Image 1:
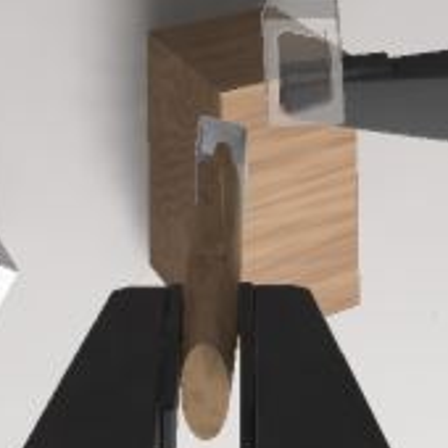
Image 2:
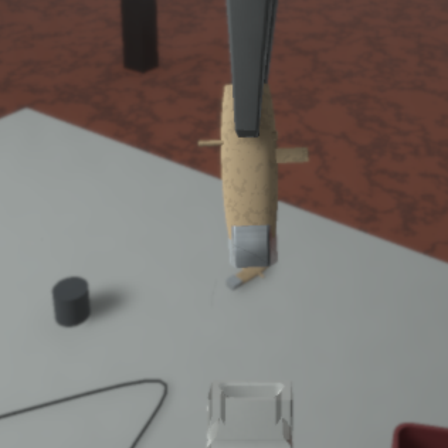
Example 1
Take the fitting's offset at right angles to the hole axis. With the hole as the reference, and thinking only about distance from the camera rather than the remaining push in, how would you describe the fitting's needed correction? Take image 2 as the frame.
Closer to the camera

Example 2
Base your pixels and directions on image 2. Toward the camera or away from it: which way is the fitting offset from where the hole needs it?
Away

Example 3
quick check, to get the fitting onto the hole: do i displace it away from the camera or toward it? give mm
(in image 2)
toward the camera, 11.1 mm

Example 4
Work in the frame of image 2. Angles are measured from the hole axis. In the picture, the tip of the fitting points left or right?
right

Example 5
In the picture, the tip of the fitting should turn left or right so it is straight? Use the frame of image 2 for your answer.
left

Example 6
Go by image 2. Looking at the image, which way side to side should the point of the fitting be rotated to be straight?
Left
